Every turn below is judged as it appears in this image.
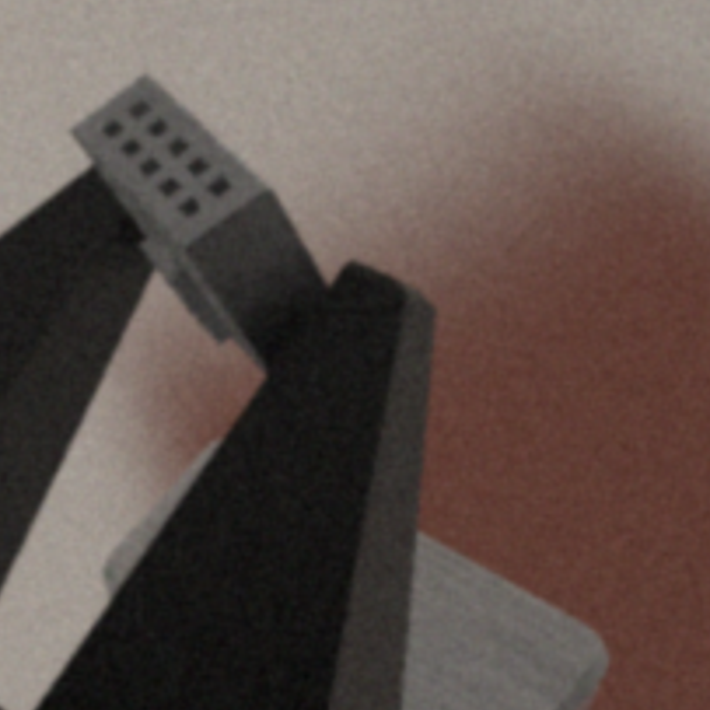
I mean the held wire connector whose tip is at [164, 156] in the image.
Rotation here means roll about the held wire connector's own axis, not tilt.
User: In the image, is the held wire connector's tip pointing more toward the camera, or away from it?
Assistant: toward

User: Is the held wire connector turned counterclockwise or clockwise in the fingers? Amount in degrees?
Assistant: clockwise, 21°
